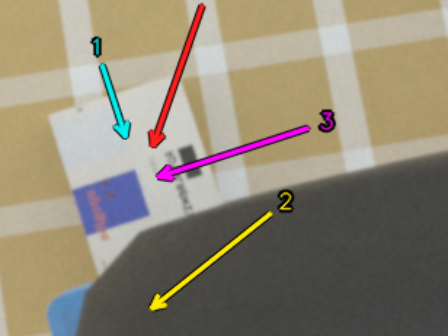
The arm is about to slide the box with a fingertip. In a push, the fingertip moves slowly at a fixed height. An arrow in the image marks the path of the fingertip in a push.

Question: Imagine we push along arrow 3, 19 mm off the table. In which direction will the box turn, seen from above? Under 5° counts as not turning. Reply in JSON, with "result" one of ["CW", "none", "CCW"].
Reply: {"result": "none"}
